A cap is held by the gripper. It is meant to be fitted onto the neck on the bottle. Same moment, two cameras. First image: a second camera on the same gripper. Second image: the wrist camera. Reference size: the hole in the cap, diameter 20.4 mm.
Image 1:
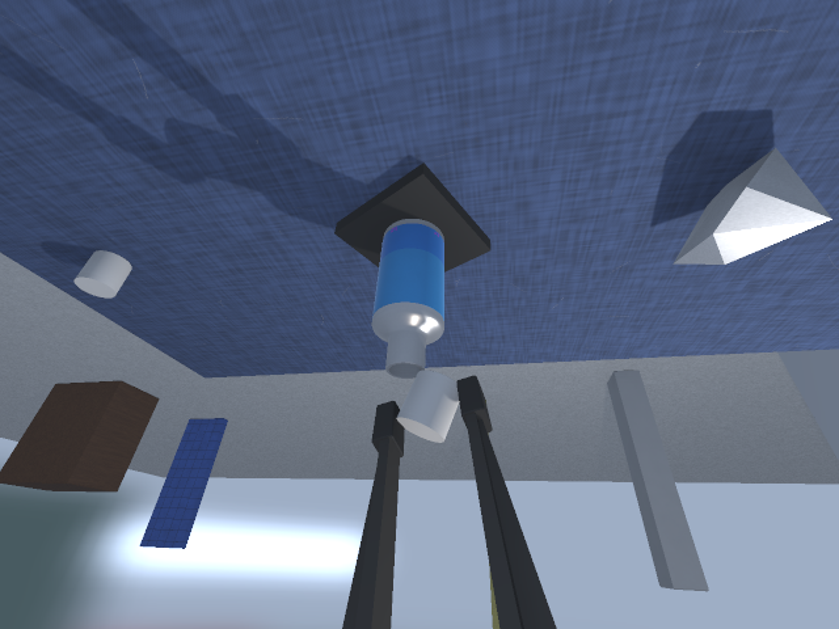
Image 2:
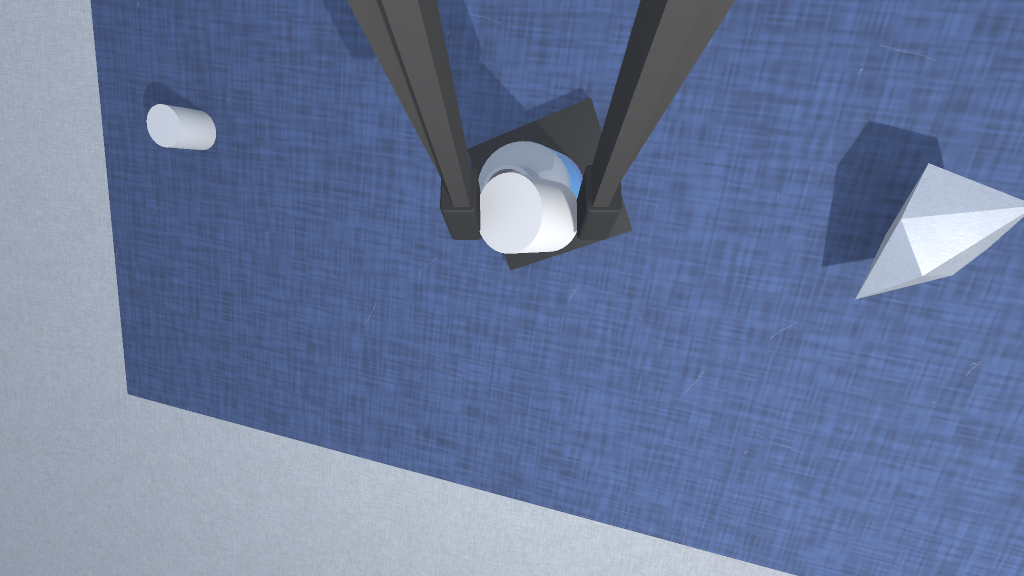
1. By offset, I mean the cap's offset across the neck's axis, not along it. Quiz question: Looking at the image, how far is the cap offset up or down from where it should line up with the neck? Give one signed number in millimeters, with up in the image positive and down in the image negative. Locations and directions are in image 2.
-8.0 mm
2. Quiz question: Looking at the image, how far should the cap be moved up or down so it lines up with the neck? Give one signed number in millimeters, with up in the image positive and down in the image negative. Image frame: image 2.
+8.0 mm
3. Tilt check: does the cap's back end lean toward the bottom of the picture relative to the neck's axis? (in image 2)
No
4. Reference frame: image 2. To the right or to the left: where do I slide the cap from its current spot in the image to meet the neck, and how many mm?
To the left, 15.5 mm
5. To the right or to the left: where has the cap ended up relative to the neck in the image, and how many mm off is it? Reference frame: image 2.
To the right, 15.5 mm
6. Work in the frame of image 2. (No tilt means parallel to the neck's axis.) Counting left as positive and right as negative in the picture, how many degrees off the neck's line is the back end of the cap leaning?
20°
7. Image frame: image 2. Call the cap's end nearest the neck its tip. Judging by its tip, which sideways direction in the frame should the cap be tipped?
Left
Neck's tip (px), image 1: [405, 371]
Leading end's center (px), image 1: [440, 382]
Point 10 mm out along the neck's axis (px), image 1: [403, 390]
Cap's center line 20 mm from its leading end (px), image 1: [423, 420]
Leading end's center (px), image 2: [549, 216]
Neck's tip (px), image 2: [507, 192]
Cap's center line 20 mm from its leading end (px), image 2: [516, 214]
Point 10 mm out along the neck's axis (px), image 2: [500, 192]
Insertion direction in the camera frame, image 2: [0.22, -0.23, 0.95]
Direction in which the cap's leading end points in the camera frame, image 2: [0.54, -0.11, 0.83]
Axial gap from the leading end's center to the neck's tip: 4.4 mm
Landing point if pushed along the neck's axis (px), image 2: [551, 215]
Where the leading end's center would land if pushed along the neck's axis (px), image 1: [440, 374]
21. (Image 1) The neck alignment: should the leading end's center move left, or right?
Left
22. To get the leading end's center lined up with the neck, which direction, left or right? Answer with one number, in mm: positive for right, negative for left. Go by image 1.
-17.3
